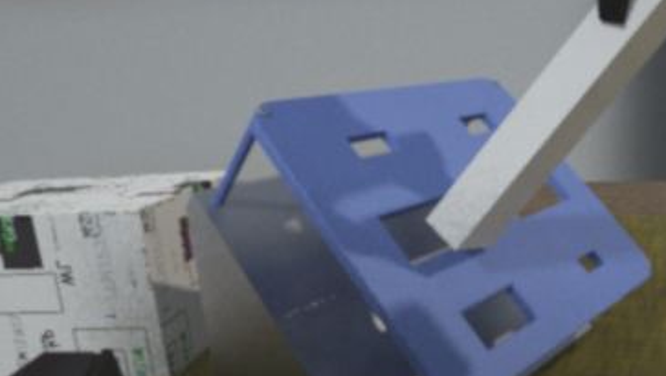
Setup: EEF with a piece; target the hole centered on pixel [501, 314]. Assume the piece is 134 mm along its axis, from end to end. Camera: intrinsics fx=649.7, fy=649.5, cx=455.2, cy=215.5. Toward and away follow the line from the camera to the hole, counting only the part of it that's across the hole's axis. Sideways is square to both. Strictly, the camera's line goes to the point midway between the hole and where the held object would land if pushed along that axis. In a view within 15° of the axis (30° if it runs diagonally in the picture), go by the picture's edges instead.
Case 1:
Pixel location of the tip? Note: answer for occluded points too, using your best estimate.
(459, 234)
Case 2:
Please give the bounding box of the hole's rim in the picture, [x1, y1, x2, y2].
[461, 283, 538, 349]
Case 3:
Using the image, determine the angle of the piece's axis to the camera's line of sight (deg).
73 degrees
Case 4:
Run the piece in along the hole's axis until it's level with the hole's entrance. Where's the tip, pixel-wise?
(450, 244)
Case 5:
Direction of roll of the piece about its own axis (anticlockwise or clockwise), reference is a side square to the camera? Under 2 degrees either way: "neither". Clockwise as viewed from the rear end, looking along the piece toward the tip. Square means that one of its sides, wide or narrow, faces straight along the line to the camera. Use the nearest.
clockwise
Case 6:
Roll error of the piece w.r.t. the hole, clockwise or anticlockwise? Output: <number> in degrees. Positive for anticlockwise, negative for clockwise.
0
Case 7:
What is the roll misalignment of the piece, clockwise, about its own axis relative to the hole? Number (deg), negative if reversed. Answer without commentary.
0
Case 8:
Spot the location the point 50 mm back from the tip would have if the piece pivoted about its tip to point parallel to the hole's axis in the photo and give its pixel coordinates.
(535, 151)
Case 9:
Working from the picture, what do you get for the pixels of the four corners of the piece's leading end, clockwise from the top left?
(425, 220), (463, 220), (490, 246), (455, 250)
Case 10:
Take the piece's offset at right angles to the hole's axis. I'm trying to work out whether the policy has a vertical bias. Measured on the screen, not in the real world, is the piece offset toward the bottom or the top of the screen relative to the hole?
Top
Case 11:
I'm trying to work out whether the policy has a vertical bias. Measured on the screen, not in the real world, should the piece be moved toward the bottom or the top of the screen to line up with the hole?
Bottom
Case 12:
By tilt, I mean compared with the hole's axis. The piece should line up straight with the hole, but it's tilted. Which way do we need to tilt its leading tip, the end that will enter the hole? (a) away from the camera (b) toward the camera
a
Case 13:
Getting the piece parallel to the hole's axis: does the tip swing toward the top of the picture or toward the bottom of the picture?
up
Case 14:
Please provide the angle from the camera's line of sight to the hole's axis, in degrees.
49 degrees
